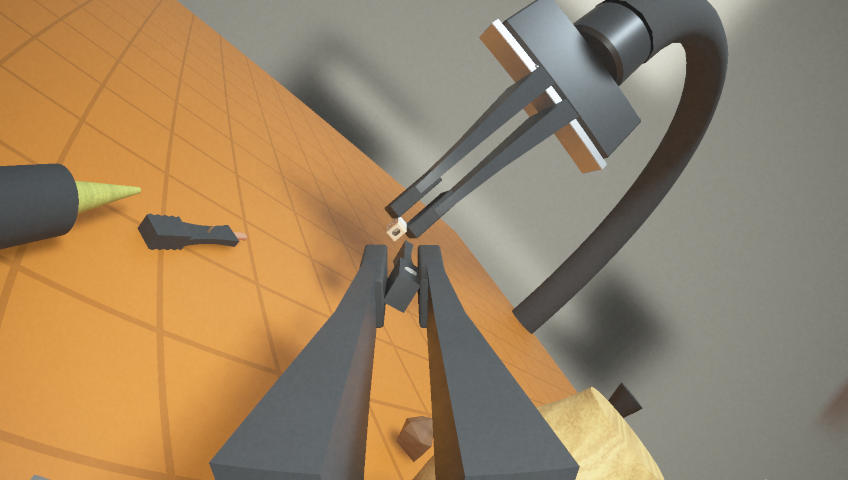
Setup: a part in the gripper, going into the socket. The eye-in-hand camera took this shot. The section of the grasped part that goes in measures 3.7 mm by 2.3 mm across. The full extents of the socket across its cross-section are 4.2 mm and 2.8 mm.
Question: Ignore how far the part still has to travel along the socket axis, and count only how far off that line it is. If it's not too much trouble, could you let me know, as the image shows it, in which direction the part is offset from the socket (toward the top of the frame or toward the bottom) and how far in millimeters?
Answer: Toward the bottom of the frame, 1.5 mm
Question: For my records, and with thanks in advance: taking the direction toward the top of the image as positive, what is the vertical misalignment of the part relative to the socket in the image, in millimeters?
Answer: -1.5 mm
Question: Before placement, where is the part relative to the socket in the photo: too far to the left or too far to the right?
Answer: It's too far to the right.
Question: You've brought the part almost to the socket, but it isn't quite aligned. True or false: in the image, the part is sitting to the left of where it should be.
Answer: False
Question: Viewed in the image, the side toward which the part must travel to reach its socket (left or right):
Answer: Left
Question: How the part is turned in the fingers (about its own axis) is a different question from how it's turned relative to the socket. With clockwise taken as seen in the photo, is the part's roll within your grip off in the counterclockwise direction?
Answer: No
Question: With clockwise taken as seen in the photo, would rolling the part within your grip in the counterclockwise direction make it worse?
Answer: No
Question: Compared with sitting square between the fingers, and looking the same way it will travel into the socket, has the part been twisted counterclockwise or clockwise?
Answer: clockwise
